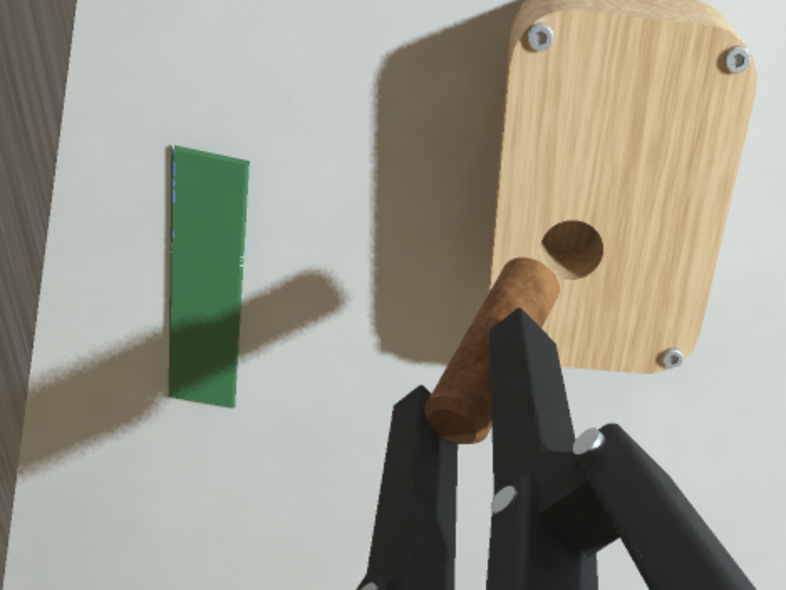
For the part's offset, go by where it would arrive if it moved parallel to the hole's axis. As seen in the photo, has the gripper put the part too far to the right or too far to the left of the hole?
It has put it too far to the left.

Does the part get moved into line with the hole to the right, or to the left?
right

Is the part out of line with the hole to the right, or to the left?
left

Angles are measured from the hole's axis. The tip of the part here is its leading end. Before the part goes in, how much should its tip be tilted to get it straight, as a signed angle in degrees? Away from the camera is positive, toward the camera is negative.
+15.0°

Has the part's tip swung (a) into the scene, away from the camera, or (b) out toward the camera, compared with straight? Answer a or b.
b

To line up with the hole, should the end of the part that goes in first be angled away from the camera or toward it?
away

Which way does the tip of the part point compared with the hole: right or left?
Right

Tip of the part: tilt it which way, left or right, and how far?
22.7° to the left

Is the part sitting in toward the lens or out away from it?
in

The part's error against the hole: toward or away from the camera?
Toward

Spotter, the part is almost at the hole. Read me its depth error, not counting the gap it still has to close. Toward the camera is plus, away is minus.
+1.7 mm
